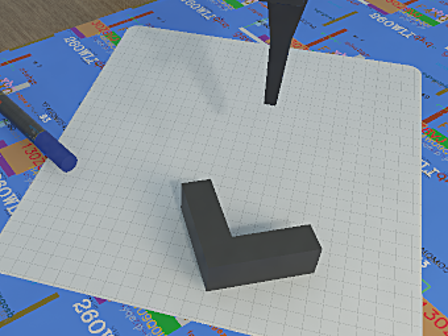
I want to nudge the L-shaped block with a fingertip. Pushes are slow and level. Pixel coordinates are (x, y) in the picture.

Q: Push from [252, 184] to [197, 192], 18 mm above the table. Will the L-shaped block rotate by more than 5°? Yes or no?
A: Yes
